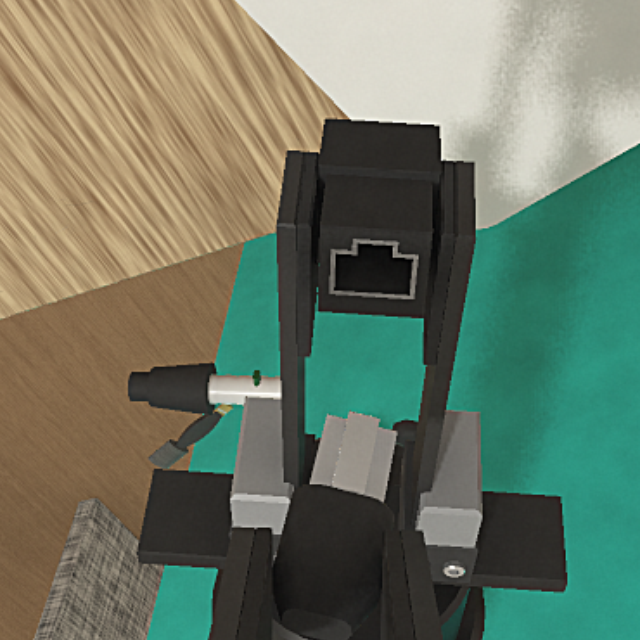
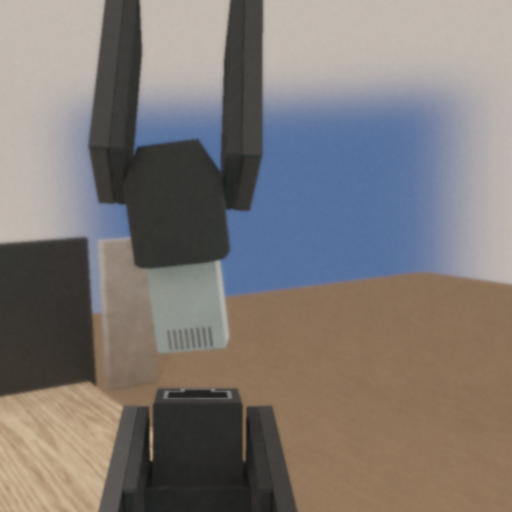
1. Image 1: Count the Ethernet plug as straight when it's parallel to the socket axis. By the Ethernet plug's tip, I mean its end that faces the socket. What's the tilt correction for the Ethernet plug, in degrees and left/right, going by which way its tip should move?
7° left

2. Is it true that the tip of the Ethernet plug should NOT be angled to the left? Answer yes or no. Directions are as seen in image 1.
no

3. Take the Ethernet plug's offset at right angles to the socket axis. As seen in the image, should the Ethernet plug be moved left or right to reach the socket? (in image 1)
Right

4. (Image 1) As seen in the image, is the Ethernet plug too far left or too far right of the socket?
Too far left

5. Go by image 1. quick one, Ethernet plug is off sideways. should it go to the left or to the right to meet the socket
to the right

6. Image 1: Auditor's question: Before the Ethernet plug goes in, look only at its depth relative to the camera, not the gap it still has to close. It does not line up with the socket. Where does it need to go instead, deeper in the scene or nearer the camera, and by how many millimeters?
Nearer the camera, 23 mm

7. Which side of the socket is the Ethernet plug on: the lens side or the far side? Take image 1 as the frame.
the far side

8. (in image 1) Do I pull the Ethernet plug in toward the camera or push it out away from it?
Pull it in toward the camera, 23 mm.

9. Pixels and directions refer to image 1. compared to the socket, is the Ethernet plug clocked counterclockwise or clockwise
clockwise

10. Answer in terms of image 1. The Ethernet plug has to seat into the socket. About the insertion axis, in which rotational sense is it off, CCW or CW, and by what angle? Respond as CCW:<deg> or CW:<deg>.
CW:8

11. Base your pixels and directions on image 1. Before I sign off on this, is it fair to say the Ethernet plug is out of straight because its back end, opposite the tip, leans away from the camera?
Yes
